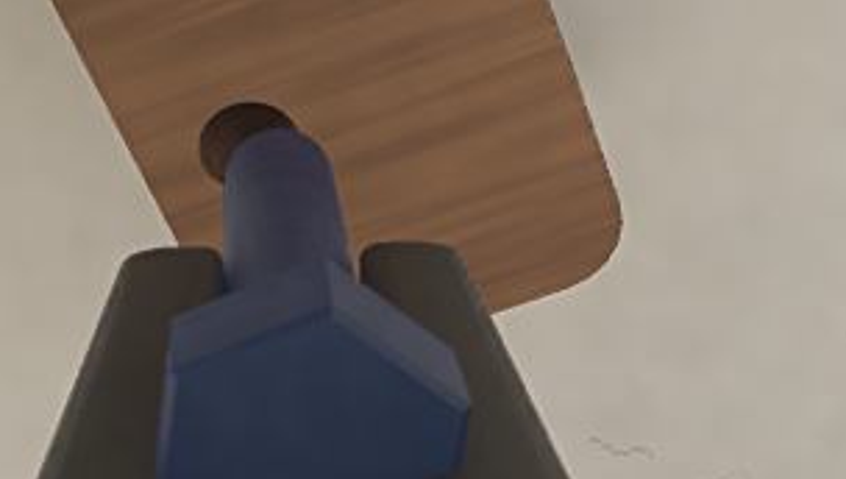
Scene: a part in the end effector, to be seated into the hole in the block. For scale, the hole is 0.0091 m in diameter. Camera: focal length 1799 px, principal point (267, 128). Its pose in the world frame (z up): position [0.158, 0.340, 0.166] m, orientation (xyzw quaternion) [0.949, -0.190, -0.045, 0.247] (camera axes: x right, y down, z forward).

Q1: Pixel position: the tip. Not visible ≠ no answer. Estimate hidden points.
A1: (278, 178)

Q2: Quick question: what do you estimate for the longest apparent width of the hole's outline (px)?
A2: 104

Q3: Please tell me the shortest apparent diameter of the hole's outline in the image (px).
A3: 90

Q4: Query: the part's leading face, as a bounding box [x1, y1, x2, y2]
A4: [237, 138, 320, 217]

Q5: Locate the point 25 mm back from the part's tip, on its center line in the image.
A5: (288, 273)

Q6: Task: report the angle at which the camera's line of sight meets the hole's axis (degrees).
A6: 30

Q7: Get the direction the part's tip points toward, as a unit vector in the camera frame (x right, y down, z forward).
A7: [-0.02, -0.23, 0.97]

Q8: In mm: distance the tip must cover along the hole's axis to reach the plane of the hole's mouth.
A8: 10 mm

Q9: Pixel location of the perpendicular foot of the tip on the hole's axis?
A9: (250, 205)

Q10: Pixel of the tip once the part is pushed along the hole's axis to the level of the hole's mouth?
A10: (277, 121)

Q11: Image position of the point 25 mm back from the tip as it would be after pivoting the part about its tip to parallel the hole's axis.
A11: (283, 360)

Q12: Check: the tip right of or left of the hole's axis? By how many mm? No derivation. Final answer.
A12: 2 mm right

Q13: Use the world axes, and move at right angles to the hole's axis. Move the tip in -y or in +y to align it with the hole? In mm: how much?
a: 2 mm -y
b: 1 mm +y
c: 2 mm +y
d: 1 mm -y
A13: a

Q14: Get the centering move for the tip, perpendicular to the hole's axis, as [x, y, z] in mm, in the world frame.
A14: [-3.2, -1.5, 0.0]

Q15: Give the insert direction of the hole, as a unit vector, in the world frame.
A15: [0.00, 0.00, -1.00]

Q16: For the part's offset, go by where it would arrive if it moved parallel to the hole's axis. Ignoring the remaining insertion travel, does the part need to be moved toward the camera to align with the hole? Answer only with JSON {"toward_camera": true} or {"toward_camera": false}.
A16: {"toward_camera": false}

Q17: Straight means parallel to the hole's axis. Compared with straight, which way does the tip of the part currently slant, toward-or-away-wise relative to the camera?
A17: Away from the camera

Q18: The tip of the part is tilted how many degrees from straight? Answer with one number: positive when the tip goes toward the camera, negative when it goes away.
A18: -16°

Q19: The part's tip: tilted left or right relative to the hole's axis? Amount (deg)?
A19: 1° left

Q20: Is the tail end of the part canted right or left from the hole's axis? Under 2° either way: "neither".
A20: neither

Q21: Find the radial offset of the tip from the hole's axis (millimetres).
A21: 4
